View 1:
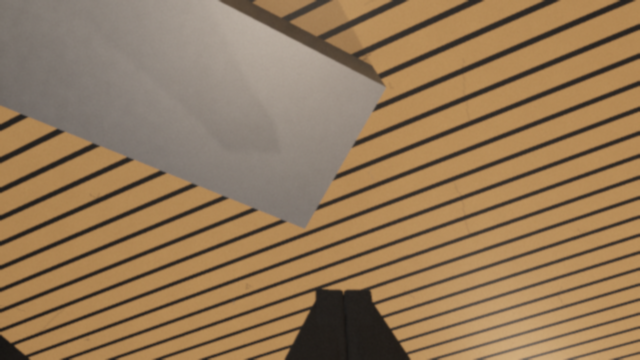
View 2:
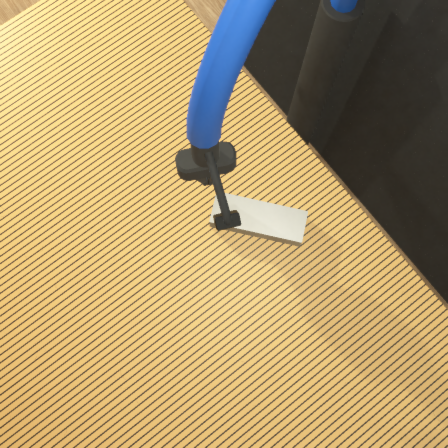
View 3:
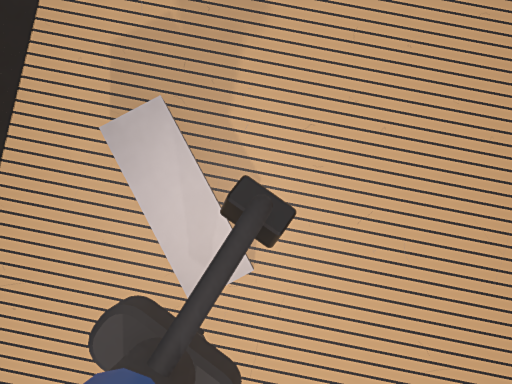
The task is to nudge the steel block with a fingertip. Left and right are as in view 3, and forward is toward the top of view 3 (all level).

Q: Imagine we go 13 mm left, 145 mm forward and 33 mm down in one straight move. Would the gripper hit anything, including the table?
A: Yes
